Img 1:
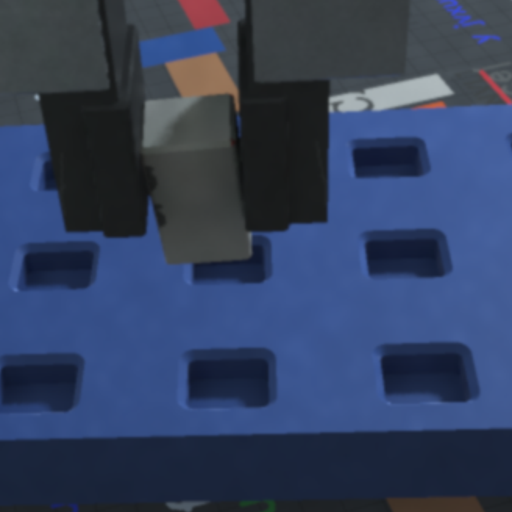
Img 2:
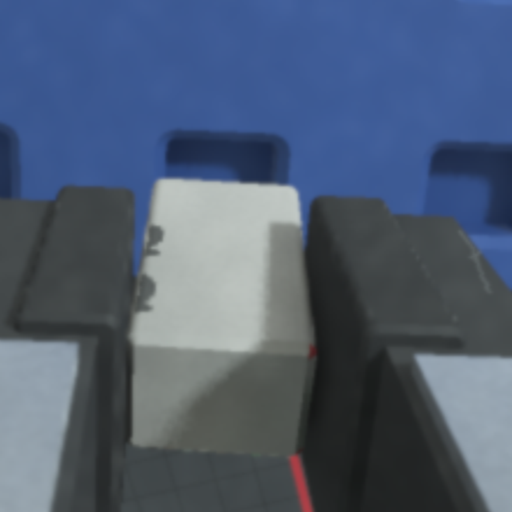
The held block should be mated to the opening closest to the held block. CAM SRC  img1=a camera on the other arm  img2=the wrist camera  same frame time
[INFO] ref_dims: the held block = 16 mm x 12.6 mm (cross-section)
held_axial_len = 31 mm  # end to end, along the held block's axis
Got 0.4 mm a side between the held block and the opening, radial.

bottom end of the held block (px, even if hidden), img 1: (208, 238)
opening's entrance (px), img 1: (227, 377)
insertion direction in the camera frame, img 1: [0.07, 0.75, 0.66]
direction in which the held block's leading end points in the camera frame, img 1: [0.14, 0.62, 0.77]
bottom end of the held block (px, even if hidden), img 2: (222, 229)
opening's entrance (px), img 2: (220, 186)
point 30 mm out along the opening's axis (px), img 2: (234, 257)
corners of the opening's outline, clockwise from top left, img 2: (166, 140), (280, 144), (272, 230), (162, 226)
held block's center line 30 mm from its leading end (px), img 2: (217, 396)
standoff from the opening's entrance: 33 mm
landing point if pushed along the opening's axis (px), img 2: (209, 155)
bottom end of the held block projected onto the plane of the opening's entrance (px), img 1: (218, 361)
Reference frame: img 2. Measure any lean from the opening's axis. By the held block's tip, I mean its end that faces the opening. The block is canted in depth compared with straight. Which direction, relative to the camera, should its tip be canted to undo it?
Away from the camera
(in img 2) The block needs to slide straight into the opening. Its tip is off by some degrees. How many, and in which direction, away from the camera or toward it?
9 degrees, toward the camera.
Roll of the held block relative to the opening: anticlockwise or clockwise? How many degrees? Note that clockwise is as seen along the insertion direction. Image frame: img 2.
0 degrees
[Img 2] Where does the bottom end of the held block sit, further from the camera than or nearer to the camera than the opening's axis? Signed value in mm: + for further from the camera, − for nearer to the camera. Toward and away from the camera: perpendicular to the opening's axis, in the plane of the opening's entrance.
-5
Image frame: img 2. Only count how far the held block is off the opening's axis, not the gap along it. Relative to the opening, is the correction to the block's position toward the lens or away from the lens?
Away from the lens
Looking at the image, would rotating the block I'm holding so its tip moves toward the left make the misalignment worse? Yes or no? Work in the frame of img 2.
No
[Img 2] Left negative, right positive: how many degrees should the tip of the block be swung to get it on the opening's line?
-6°
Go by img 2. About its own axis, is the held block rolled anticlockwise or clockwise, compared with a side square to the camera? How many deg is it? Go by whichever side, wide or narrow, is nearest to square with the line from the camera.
clockwise, 2 degrees
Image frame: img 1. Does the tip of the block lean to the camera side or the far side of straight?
It leans to the far side, by 10°.
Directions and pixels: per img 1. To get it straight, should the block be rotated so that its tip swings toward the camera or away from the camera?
Toward the camera
